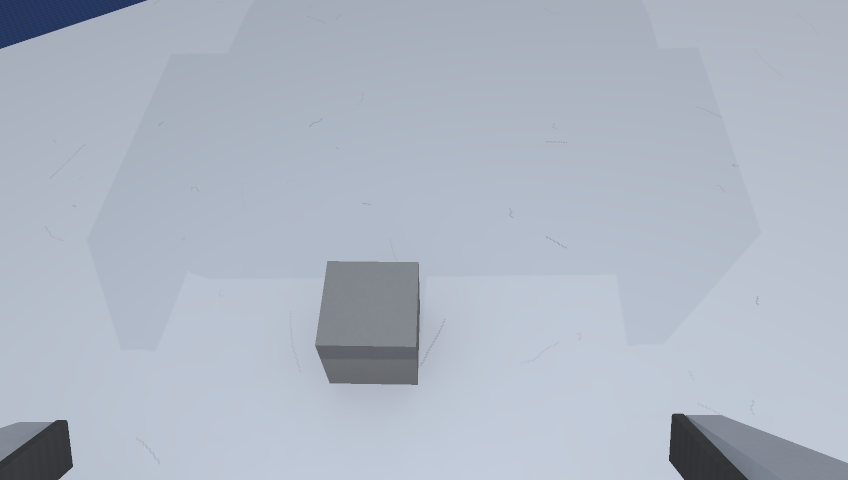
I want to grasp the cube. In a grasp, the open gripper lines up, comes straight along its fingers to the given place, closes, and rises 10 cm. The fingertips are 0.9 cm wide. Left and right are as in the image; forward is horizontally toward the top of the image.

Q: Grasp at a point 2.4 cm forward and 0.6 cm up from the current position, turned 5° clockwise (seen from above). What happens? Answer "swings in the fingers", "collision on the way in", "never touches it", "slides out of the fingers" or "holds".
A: never touches it

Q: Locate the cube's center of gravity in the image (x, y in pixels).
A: (373, 324)
